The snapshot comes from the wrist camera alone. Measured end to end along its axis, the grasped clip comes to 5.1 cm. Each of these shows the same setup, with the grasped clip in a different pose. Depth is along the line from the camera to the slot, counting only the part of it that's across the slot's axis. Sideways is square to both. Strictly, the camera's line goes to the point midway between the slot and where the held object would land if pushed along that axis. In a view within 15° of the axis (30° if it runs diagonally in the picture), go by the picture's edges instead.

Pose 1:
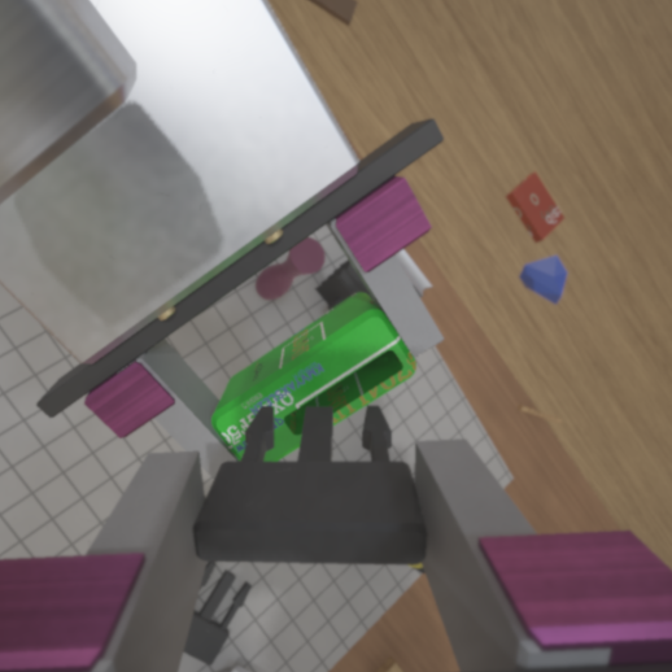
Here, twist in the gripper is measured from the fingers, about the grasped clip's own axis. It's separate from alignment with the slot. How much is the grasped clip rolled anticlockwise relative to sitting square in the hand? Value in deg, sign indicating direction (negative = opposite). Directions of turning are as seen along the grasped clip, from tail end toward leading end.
0
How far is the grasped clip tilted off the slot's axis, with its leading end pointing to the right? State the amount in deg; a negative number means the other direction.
5
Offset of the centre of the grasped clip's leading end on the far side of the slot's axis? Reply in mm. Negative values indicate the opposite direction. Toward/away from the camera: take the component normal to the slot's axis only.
2.4
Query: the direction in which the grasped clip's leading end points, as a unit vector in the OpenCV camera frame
[0.07, -0.32, 0.94]

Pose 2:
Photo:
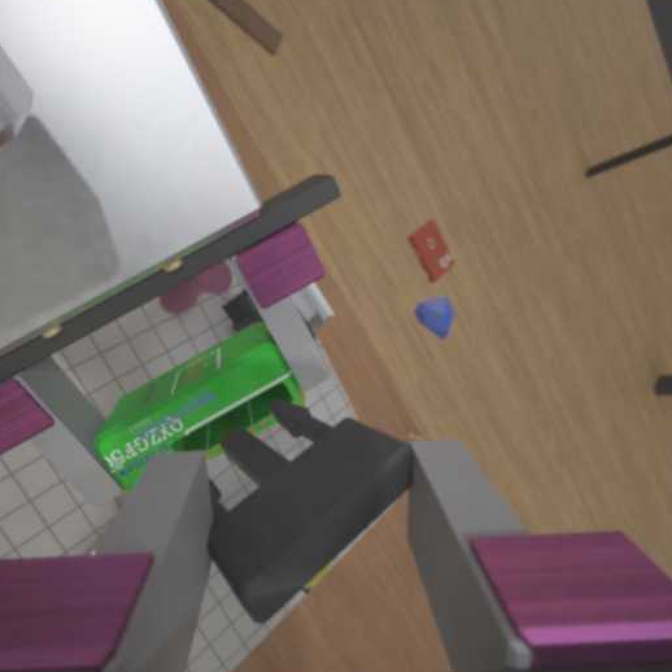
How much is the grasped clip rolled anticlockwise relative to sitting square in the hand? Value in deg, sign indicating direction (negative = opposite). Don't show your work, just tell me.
26
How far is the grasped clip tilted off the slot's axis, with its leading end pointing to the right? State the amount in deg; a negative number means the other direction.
-20
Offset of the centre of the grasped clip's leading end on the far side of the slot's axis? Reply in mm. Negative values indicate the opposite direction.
0.0
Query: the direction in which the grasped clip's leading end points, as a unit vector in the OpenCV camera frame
[-0.50, -0.15, 0.85]

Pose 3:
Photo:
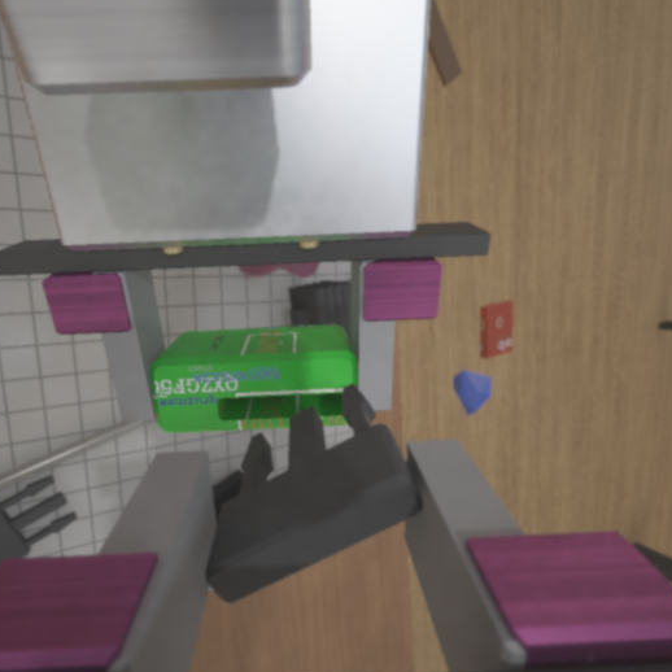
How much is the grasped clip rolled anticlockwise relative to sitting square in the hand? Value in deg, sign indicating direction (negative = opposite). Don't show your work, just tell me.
27
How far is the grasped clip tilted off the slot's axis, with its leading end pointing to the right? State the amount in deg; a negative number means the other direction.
0
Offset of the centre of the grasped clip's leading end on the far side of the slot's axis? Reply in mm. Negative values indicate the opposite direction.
-0.6
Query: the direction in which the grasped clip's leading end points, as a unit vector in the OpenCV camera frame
[-0.02, -0.30, 0.95]

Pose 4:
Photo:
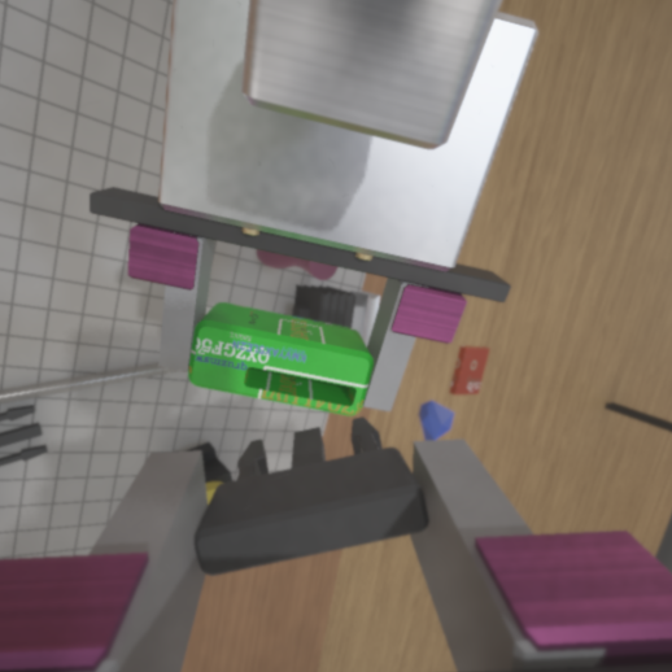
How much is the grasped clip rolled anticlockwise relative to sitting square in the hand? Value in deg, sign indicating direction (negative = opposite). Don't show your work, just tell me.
10
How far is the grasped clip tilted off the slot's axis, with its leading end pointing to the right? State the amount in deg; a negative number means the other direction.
1
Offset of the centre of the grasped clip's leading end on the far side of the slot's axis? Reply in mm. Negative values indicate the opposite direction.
4.0
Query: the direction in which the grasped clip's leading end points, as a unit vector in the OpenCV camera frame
[0.00, -0.15, 0.99]

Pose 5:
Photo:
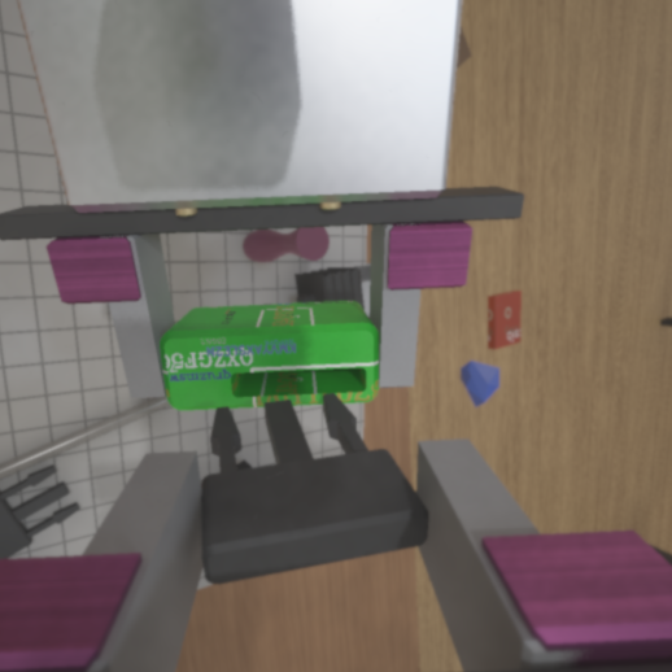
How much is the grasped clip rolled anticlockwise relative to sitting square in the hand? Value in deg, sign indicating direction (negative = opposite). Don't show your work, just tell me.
0
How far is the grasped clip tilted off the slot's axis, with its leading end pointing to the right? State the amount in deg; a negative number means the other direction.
-11
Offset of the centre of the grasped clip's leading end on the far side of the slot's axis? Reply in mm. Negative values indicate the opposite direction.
5.9
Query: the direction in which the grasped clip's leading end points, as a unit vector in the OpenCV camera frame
[-0.21, -0.37, 0.90]

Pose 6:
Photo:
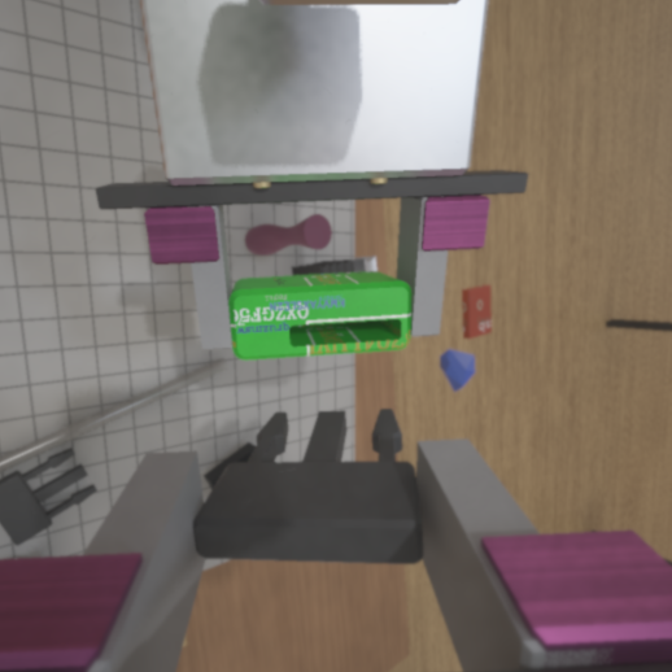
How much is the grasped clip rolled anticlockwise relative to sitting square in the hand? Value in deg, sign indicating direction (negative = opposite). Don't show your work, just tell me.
3
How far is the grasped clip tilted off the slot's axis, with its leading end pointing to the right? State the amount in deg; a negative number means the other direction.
13
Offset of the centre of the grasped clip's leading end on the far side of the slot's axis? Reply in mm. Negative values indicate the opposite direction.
10.2
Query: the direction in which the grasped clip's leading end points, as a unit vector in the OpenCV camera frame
[0.16, -0.29, 0.94]

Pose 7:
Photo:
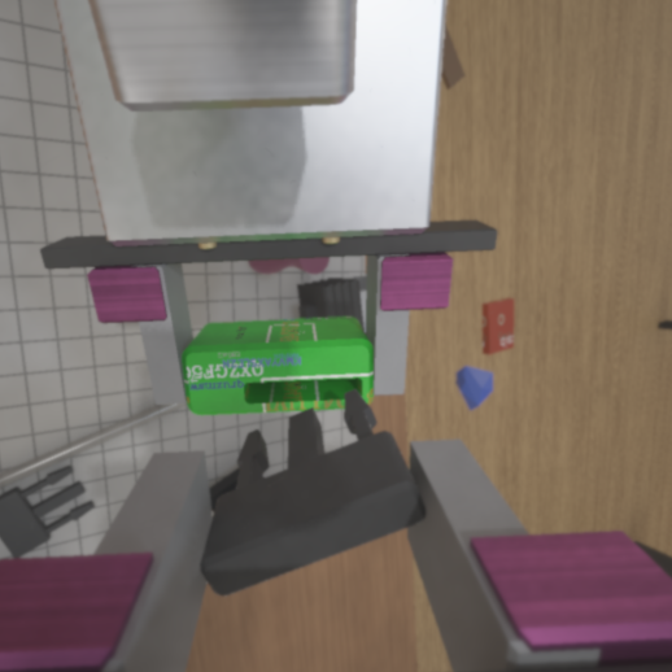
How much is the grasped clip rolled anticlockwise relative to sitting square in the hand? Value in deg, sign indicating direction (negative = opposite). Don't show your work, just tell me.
21
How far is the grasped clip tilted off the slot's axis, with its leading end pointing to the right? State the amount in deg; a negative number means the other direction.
-1
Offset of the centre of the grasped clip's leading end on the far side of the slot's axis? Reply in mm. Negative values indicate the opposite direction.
0.4
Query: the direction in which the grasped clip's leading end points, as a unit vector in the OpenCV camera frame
[-0.03, -0.29, 0.96]

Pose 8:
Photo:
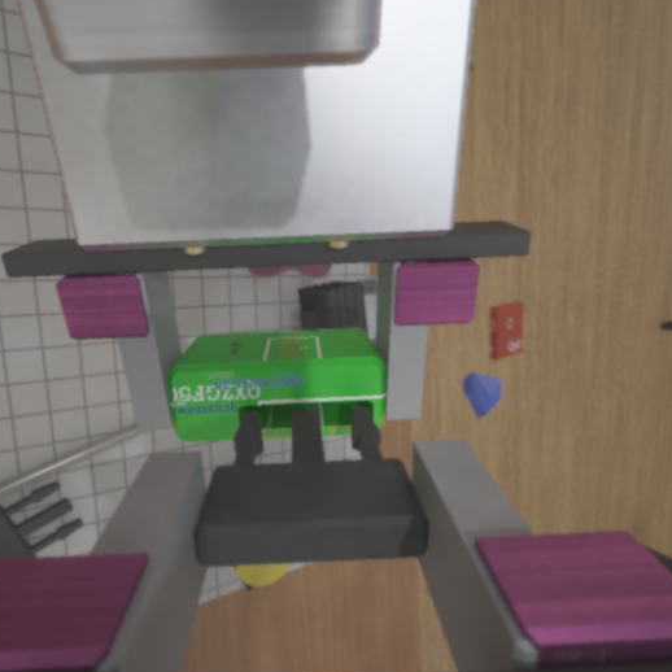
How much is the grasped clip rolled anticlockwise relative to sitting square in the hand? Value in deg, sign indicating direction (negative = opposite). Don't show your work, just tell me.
0
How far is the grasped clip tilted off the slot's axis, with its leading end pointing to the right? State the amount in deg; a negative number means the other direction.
0
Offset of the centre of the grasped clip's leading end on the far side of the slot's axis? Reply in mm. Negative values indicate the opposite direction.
0.0
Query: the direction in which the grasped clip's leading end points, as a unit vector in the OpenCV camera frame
[-0.02, -0.30, 0.95]
